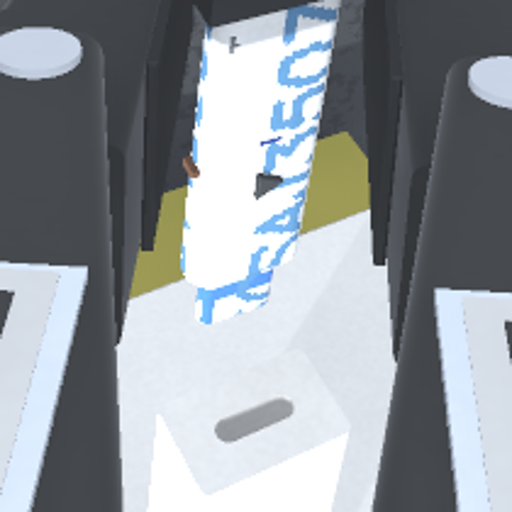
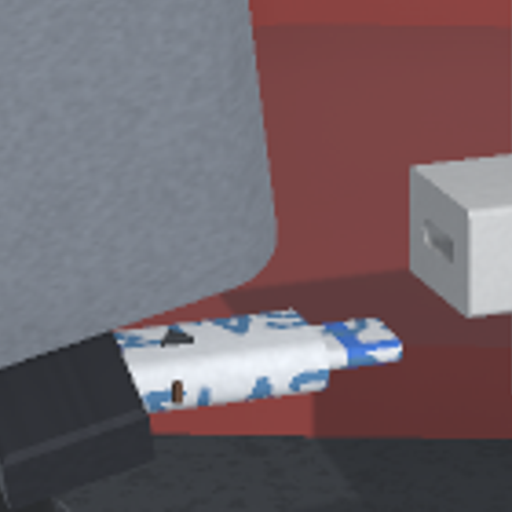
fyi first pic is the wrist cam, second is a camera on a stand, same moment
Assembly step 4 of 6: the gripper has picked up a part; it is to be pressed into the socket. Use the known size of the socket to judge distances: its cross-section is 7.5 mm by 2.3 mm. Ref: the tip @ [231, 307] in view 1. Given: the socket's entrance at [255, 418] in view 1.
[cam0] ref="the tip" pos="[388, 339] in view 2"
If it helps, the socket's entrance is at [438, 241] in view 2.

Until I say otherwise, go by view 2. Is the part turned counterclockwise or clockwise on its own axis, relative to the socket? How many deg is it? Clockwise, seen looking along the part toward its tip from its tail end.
3° clockwise
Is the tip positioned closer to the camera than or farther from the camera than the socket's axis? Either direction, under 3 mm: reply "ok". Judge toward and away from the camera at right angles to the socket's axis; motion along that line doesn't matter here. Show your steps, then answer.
View 2: tip at [388, 339], socket at [438, 241]
View 1: tip at [231, 307], socket at [255, 418]
Let g be the gap along the axis, d the offset away from view 2's camera, and s the offset downward in view 2
s ≈ 7.5 mm
In view 2 it looks 5.1 mm out along the axis: 0.94 g + 0.33 d = 5.1
In view 1 it looks -3.7 mm across the axis (right is positive): 0.56 d - 0.83 s = -3.7
Solving: g = 3.8 mm, d = 4.5 mm
So: Farther
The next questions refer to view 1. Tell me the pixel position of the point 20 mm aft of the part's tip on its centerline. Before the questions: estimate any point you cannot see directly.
[253, 150]
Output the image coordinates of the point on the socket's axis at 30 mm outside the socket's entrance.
[295, 179]
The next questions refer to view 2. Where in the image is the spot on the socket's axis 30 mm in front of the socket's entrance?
[91, 283]
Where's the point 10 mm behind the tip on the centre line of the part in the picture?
[274, 353]
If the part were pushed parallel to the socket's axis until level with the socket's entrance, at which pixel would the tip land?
[431, 333]
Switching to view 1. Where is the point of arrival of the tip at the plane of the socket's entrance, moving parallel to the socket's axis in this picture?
[227, 333]
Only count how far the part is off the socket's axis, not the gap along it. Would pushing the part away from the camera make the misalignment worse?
Yes
